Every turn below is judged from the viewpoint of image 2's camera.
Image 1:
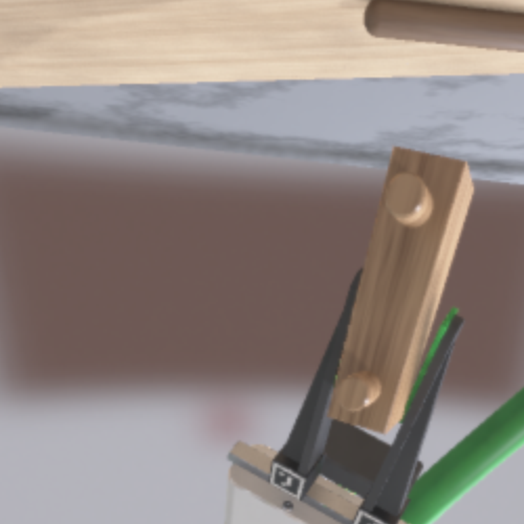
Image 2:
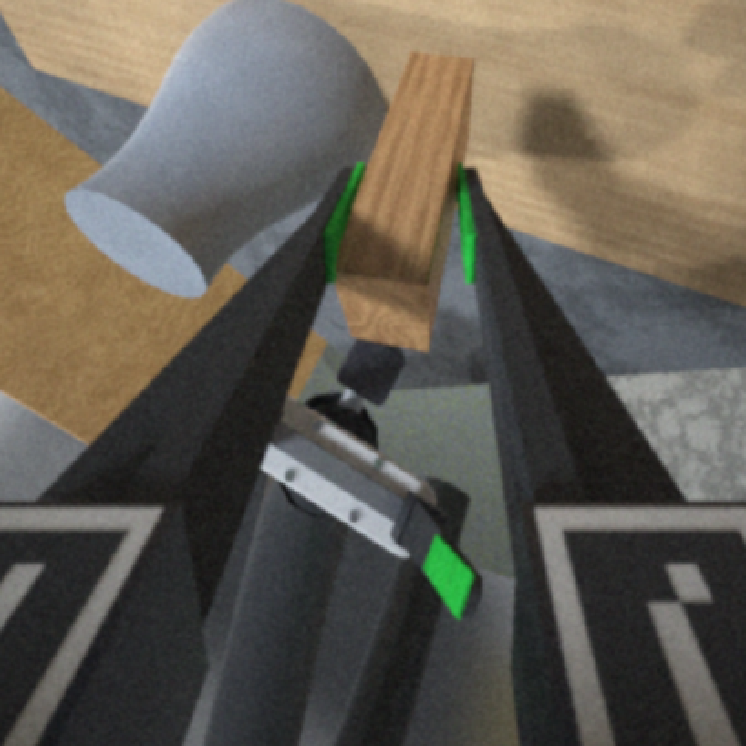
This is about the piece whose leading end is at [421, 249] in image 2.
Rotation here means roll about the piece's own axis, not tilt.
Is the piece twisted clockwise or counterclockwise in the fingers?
Clockwise

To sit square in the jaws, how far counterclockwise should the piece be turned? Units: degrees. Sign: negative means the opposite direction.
11
